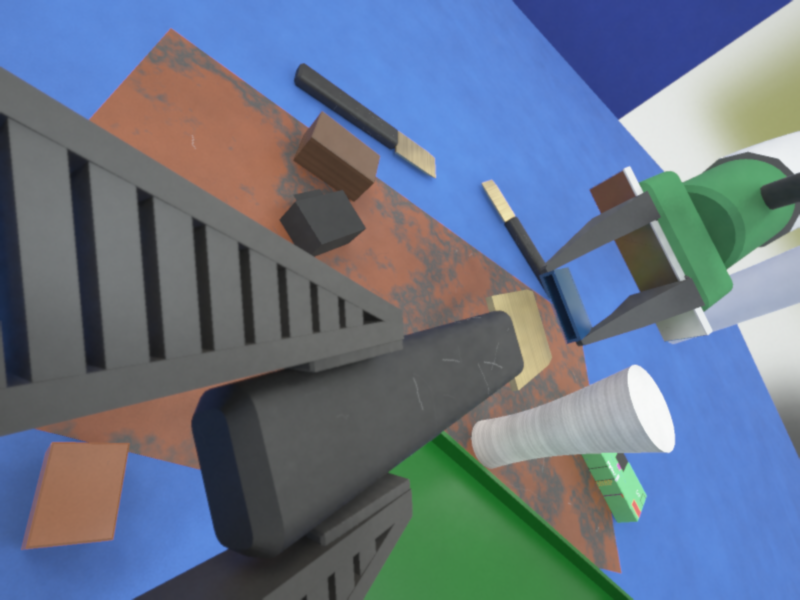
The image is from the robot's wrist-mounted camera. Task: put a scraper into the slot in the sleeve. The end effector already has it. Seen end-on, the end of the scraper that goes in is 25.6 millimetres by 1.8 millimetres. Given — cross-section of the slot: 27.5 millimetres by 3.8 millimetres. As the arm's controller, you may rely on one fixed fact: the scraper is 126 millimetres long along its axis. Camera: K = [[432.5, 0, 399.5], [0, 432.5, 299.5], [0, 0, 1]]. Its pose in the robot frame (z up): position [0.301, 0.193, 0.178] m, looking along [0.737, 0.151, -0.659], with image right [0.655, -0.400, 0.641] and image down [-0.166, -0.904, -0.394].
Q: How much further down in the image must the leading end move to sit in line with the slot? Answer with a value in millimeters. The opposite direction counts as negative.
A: -2.4
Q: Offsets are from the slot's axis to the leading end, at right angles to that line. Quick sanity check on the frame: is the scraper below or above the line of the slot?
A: Below
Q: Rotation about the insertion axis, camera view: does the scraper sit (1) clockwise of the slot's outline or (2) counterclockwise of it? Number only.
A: 1
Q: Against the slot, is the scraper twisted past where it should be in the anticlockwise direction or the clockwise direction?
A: clockwise
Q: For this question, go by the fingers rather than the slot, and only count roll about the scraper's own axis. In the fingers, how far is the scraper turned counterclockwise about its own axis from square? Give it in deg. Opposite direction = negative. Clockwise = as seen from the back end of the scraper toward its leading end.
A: 14.0
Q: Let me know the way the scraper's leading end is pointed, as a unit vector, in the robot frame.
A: [0.98, -0.02, -0.19]
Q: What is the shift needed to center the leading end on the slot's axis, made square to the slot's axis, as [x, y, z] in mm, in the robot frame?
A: [0.1, 2.2, 0.8]
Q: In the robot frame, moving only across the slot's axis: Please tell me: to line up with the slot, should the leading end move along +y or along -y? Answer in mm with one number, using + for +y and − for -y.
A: 2.2
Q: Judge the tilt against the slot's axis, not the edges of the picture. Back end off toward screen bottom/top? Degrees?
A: Toward screen top, 2.0°
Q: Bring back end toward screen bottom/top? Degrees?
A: Toward screen bottom, 2.0°
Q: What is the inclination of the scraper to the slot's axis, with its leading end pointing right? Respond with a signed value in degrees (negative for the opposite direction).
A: -0.5
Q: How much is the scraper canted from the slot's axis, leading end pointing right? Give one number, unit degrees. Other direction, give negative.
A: -0.5
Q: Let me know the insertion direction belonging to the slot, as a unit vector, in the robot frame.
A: [0.99, 0.01, -0.17]
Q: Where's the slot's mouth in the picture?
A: (559, 307)
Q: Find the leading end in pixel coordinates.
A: (541, 324)
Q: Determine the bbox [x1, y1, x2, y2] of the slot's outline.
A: [543, 273, 577, 340]
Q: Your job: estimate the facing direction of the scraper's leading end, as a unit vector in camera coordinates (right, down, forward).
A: [0.53, -0.07, 0.85]
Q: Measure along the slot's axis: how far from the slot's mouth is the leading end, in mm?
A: Hard to tell when looking along the axis: roughly 19 to 38 mm. A side view would help.
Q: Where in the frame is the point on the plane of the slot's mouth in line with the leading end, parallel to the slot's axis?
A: (560, 313)
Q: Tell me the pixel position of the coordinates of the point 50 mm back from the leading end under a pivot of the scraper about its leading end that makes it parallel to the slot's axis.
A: (488, 355)
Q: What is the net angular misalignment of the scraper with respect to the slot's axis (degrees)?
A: 2.1°
